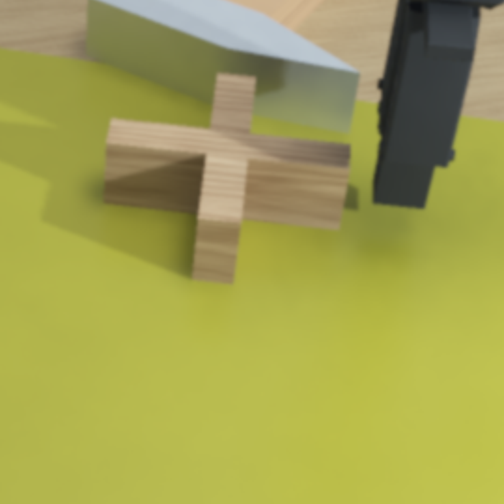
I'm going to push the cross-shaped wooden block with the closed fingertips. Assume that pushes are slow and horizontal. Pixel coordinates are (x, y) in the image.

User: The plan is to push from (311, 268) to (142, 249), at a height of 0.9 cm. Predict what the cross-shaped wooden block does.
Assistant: It slides, and turns clockwise by about 45° (seen from above).
